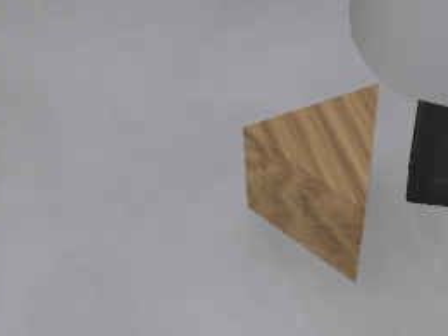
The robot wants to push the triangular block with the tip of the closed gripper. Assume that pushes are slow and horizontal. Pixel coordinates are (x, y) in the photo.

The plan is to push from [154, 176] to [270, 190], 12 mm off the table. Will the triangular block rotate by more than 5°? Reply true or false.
false
